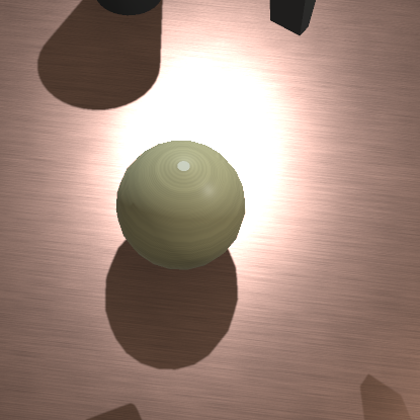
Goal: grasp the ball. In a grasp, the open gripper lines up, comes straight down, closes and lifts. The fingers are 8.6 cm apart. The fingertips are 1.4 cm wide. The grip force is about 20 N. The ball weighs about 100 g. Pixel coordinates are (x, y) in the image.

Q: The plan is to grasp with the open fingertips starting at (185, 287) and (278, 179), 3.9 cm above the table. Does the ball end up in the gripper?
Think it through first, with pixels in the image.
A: Way in: clear.
The fingers overlap it by 1.8 cm from their tips.
They meet a corner or a slope.
That's too steep for friction to hold.
Answer: No.
